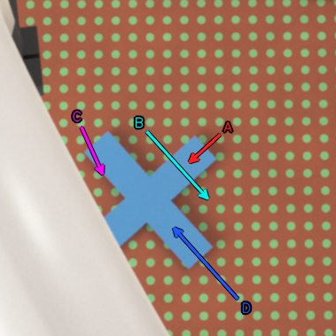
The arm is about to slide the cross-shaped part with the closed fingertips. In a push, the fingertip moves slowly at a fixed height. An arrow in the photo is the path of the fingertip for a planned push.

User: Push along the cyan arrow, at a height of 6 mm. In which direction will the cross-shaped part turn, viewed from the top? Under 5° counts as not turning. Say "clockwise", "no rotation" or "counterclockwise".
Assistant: clockwise
